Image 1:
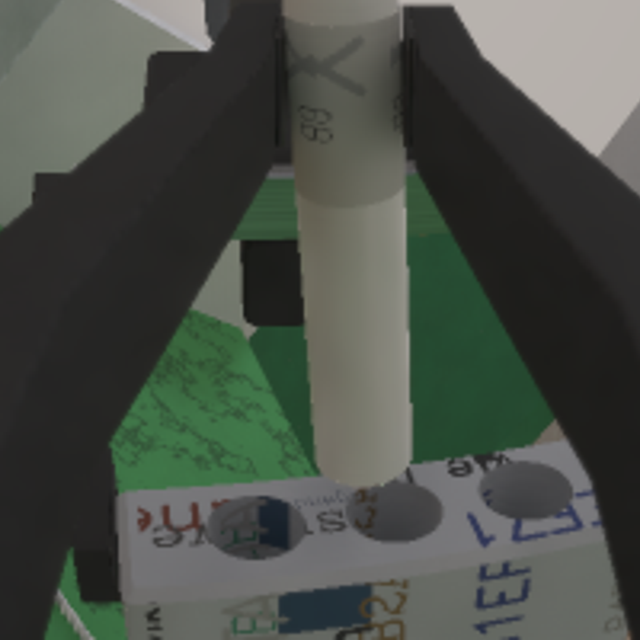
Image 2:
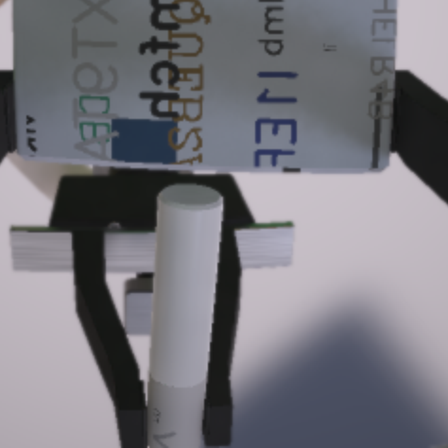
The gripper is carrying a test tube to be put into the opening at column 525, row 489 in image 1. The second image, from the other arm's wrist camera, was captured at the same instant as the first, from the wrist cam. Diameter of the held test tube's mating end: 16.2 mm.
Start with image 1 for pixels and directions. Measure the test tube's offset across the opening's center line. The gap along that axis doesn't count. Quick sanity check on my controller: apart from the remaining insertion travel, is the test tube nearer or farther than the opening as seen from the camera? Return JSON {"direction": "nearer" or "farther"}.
{"direction": "nearer"}
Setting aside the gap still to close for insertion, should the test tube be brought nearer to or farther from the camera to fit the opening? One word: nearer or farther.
farther
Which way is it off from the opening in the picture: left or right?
Left
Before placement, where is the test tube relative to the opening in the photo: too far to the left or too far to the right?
It's too far to the left.
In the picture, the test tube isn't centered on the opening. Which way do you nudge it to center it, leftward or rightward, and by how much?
Rightward, 28.2 mm
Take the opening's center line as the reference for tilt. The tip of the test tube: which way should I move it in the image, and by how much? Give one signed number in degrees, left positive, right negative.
3°
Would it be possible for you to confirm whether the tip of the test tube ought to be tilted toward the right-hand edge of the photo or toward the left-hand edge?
It ought to be tilted toward the left-hand edge.
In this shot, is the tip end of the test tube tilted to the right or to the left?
It's tilted to the right.
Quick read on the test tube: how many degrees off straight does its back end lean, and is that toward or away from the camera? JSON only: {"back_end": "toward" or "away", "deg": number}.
{"back_end": "toward", "deg": 2}
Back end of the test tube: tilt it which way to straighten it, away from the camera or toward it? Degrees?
Away from the camera, 2°
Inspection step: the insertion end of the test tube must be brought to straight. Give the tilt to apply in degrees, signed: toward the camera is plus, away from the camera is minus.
2°
